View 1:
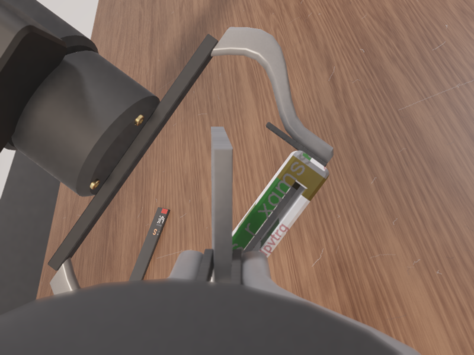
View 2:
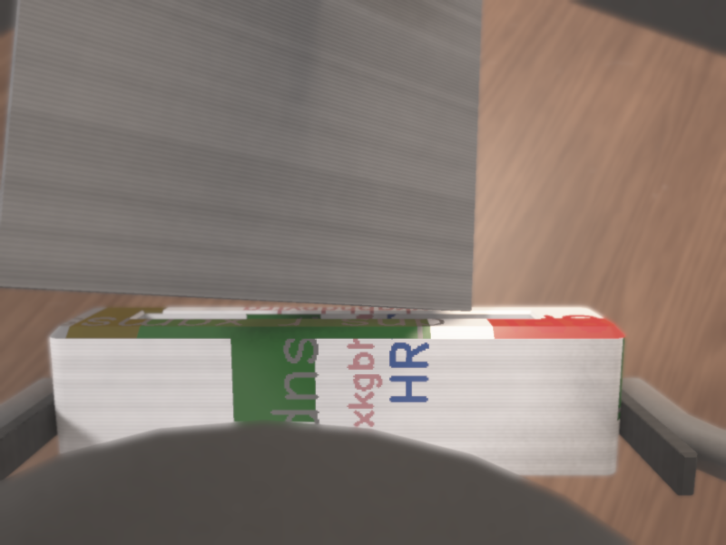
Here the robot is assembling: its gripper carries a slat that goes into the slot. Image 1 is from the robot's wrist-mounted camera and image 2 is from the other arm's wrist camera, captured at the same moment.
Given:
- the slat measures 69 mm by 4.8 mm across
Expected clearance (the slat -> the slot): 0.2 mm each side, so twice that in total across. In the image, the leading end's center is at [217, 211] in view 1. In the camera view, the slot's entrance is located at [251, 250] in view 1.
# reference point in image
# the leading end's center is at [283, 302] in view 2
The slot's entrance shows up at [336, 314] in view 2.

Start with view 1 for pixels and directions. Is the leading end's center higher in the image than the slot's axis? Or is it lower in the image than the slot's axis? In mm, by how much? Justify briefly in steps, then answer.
Leading end at [217, 211], slot at [251, 250]
Gap along the axis ≈ 6.8 mm
Pushed straight in, it lands at [219, 209]
Its miss has a component of 41.0 px up in the image
Scale that way ≈ 2.34 px/mm
Offset = 41.0 / 2.34 = 17.5 mm
=> Higher, 17.5 mm
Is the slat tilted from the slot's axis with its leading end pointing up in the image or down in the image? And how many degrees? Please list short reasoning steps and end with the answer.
Leading end at [217, 211]
50 mm back along its center line: [222, 266]
If it were straight, that would be at [194, 237]
The difference has a component of 29.9 px down in the image
At about 3.53 px/mm, that's 29.9 / 3.53 = 8.5 mm
Its rear end leans asin(8.5 / 50) = 10° that way, so its leading end points up in the image
=> Up, 10°
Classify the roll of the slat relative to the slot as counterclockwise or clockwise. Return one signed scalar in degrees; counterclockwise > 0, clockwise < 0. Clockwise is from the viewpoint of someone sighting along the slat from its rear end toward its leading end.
36
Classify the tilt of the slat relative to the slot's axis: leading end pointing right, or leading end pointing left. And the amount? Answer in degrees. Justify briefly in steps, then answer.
Leading end at [217, 211]
50 mm back along its center line: [222, 266]
If it were straight, that would be at [194, 237]
The difference has a component of 26.9 px right
At about 3.54 px/mm, that's 26.9 / 3.54 = 7.6 mm
Its rear end leans asin(7.6 / 50) = 9° that way, so its leading end points left
=> Left, 9°
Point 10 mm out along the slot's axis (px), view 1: [250, 256]
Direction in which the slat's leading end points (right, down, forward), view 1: [-0.08, -0.22, 0.97]
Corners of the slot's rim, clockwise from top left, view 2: [133, 317], [144, 311], [529, 311], [537, 317]
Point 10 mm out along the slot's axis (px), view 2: [335, 258]
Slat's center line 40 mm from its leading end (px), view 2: [299, 23]
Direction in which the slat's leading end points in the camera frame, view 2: [-0.05, 1.00, -0.07]
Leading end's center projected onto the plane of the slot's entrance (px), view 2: [284, 349]
